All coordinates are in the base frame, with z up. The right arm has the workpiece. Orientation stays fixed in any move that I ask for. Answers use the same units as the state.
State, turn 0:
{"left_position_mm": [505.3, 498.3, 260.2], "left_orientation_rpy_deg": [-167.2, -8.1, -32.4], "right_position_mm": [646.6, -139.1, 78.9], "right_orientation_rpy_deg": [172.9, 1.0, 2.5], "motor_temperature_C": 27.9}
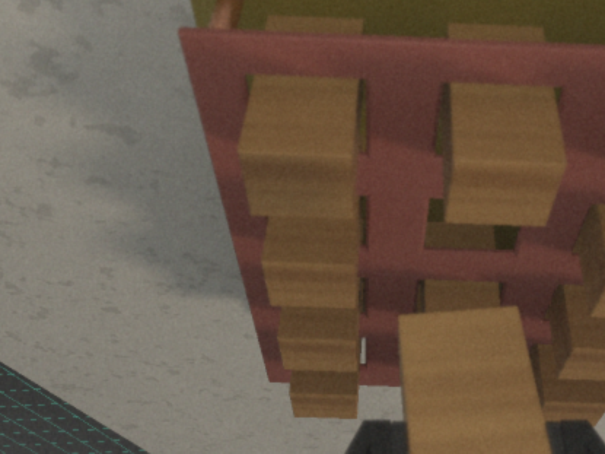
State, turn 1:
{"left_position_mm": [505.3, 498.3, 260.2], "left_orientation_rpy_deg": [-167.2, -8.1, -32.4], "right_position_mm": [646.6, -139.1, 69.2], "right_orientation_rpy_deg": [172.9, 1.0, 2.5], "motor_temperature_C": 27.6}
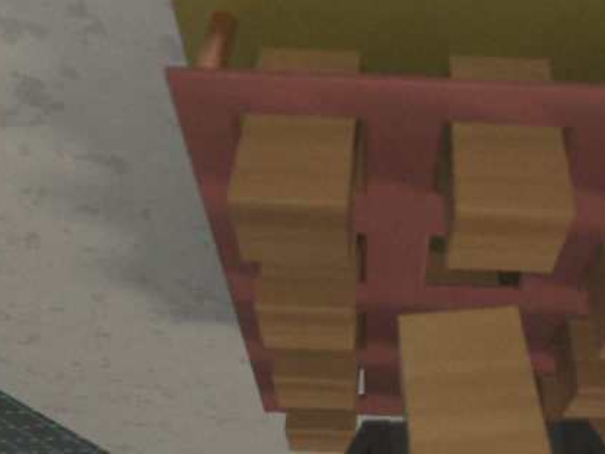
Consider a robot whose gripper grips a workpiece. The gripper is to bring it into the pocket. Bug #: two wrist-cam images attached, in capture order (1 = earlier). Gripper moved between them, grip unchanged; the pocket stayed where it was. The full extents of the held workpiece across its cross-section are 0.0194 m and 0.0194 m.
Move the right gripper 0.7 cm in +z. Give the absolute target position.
[646.6, -139.1, 76.2]
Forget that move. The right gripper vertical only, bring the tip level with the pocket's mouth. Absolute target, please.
[646.6, -139.1, 40.9]
